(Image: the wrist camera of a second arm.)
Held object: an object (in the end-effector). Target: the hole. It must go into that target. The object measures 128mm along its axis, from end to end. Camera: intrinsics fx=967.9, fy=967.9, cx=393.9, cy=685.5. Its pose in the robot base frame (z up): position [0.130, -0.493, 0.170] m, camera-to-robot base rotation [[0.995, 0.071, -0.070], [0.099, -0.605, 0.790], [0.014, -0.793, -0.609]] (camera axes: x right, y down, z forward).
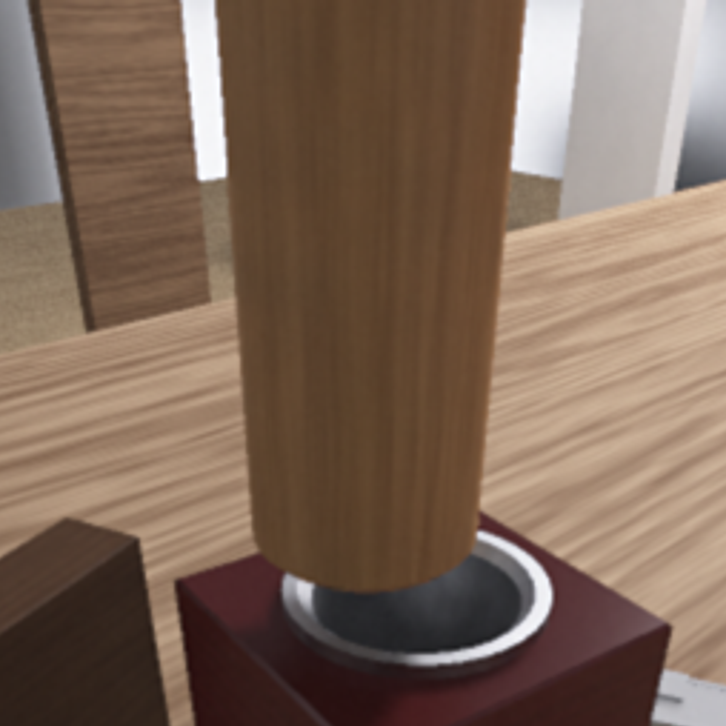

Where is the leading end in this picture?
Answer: (364, 537)
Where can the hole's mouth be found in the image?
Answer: (416, 585)
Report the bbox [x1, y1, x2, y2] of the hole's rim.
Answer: [310, 533, 523, 646]
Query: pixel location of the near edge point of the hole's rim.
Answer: (418, 646)
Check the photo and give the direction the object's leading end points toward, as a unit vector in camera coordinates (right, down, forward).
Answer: [-0.03, 0.78, 0.63]
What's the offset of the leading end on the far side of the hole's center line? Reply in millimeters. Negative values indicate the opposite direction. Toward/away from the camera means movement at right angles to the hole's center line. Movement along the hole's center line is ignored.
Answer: -3
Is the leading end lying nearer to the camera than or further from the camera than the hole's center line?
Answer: nearer
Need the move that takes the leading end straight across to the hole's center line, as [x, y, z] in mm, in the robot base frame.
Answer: [6.4, 3.9, 0.0]
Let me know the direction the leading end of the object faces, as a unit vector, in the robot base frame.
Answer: [-0.02, 0.02, -1.00]
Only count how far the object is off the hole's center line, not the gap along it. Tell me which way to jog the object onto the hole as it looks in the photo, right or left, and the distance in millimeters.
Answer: Right, 7 millimeters
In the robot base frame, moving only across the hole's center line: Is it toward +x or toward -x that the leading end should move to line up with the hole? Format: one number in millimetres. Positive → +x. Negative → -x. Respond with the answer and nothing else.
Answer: 6
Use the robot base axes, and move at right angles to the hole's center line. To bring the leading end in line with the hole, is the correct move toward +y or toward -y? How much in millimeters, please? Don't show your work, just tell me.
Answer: +y, 4 mm
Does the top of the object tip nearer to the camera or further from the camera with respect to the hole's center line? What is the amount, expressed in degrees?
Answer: nearer, 1°
